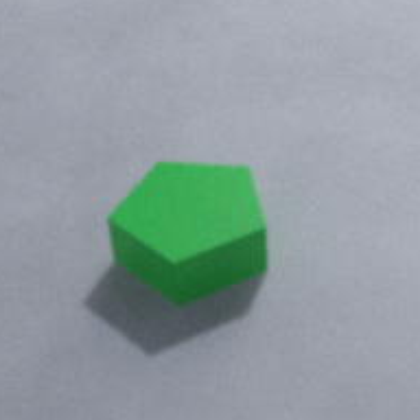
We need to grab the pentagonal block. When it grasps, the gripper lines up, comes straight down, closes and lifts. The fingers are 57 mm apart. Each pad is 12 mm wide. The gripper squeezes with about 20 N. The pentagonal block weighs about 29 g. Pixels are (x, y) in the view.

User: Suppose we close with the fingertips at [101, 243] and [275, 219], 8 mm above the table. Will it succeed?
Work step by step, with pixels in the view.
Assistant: Way in: clear.
The fingers overlap it by 11 mm from their tips.
Width at the pads: 47 mm
Once gripped, the pads press on it head-on.
Weight: about 29 g
Center of mass: [193, 226], 2 mm horizontally from the middle of where it's gripped
The pads can hold that.
Answer: Yes.
